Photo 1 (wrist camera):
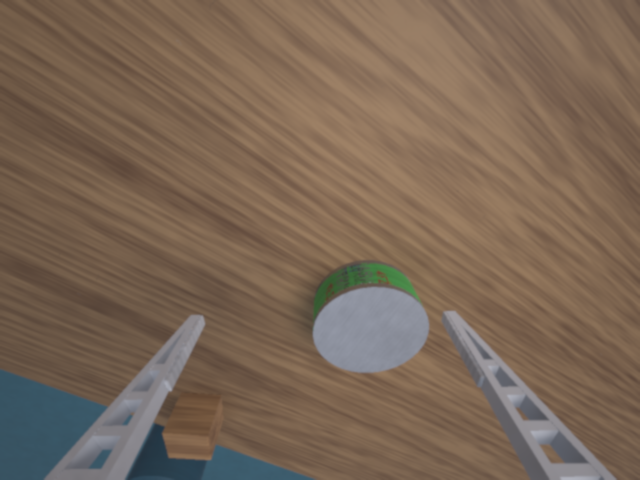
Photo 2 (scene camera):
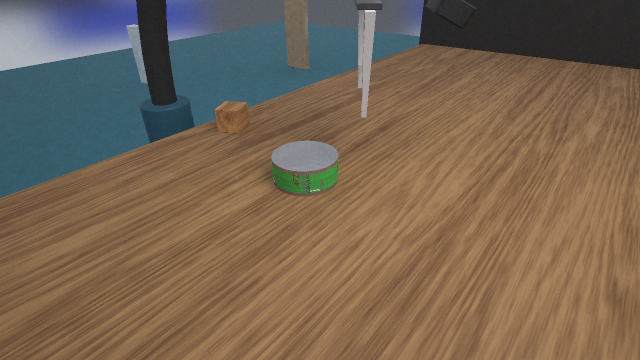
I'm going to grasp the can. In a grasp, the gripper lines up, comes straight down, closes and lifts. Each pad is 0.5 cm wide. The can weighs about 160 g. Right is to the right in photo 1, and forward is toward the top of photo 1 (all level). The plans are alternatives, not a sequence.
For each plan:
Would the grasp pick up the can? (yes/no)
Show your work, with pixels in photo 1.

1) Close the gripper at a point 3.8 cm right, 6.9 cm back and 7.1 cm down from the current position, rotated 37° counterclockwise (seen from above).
Open fingertips: (317, 350) and (429, 288)
Their height above the table: 2.3 cm
Way in: clear.
The fingers overlap it by 1.2 cm from their tips.
Width at the pads: 8.3 cm
Once gripped, the pads press on it head-on.
Weight: about 160 g
Center of mass: (366, 317), 0.1 cm horizontally from the middle of where it's gripped
The pads can hold that.
Answer: yes

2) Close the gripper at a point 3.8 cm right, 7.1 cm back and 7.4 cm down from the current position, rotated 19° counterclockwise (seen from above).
Open fingertips: (308, 337) and (435, 302)
Their height above the table: 2.0 cm
Way in: clear.
The fingers overlap it by 1.5 cm from their tips.
Width at the pads: 8.4 cm
Once gripped, the pads press on it head-on.
Weight: about 160 g
Center of mass: (366, 317), 0.1 cm horizontally from the middle of where it's gripped
The pads can hold that.
Answer: yes

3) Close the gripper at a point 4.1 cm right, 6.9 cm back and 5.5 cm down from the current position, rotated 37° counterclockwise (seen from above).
Open fingertips: (322, 367) and (443, 302)
Their height above the table: 3.9 cm
Way in: clear.
Between the pads: nothing. They close 0.4 cm short of it.
Answer: no
